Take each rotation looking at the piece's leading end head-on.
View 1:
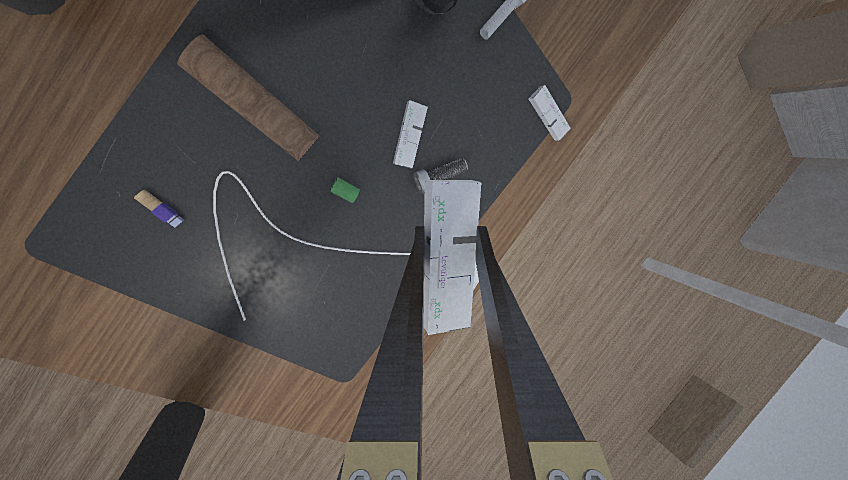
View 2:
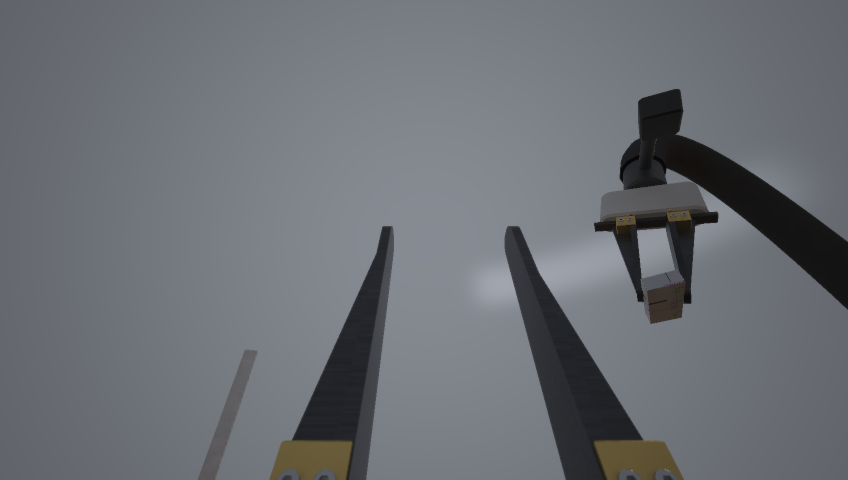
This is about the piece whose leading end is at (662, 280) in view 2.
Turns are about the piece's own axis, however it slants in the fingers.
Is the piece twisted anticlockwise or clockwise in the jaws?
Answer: Anticlockwise
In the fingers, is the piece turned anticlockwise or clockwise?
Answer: Anticlockwise
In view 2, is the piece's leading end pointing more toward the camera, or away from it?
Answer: Toward
